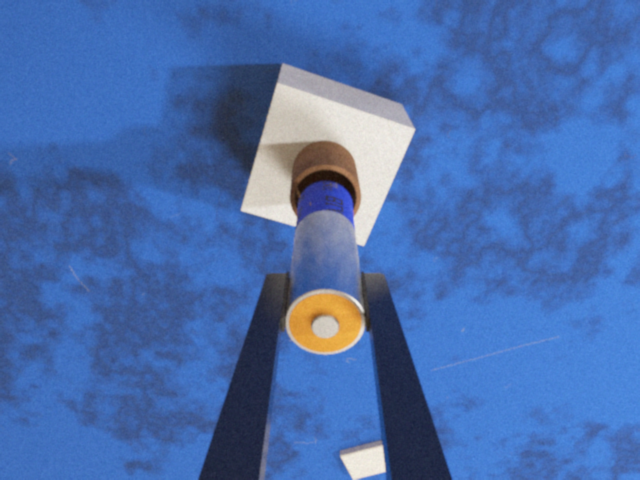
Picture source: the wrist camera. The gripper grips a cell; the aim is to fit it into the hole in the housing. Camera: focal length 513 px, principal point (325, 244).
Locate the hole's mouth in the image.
(325, 198)
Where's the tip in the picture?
(325, 206)
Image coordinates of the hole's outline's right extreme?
(356, 197)
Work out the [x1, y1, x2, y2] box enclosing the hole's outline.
[294, 169, 356, 225]
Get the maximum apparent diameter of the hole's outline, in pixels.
62 px
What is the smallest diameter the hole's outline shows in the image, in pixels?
56 px
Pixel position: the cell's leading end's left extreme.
(298, 207)
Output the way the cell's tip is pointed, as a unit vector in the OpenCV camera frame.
[0.00, -0.48, 0.88]
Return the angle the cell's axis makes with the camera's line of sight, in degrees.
24 degrees
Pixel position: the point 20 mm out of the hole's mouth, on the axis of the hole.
(326, 227)
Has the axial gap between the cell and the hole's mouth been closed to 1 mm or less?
Yes
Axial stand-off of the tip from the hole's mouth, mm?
0 mm
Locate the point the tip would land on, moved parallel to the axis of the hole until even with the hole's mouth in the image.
(325, 205)
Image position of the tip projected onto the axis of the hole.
(325, 199)
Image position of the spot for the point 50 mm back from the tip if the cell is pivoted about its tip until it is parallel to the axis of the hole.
(328, 293)
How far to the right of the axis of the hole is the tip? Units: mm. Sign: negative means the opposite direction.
0
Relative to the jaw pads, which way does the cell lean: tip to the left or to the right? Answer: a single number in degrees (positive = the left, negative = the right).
0
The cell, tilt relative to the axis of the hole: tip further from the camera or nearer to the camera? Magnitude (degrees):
Further, 2 degrees
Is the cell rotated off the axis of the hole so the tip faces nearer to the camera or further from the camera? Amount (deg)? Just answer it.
Further, 2 degrees
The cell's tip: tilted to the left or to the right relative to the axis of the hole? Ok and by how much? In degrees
Right, 1 degree
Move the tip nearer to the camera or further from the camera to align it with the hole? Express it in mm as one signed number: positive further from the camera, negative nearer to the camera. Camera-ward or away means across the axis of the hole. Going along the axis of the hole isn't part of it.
-3
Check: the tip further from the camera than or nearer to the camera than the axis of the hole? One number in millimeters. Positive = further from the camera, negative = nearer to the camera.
3
